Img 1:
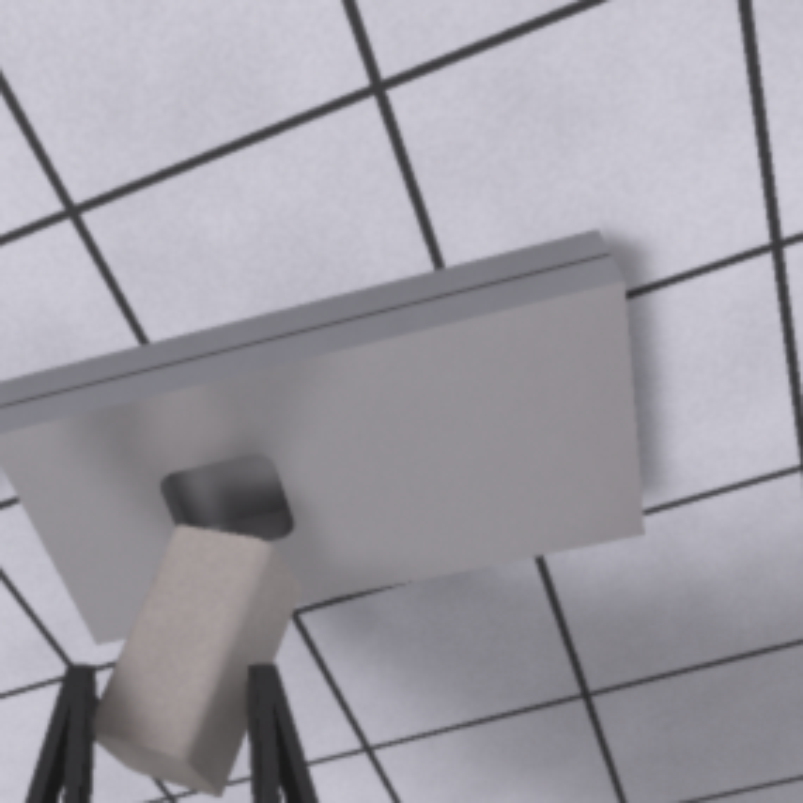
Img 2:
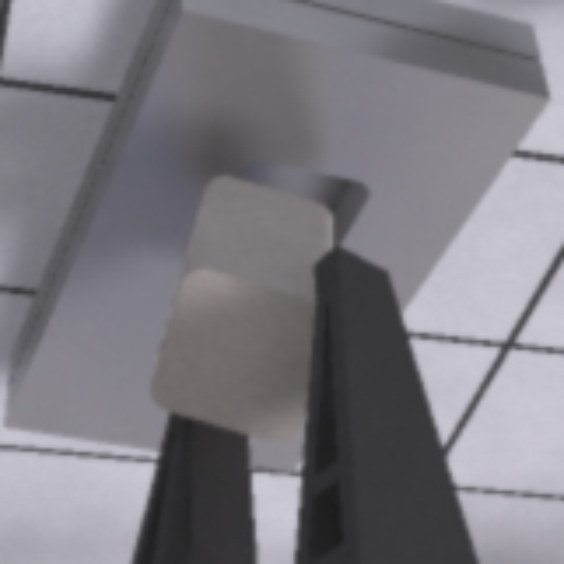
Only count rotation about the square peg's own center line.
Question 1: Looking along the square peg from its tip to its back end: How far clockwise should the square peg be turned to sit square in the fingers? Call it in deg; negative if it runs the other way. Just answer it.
-25

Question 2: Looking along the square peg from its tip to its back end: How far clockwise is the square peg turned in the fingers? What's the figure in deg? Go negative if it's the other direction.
25

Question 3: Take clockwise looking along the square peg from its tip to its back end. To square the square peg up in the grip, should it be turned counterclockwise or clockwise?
Counterclockwise

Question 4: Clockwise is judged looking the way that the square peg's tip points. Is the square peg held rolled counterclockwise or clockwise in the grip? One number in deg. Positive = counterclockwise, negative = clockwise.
25

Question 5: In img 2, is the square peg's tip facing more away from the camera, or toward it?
Away
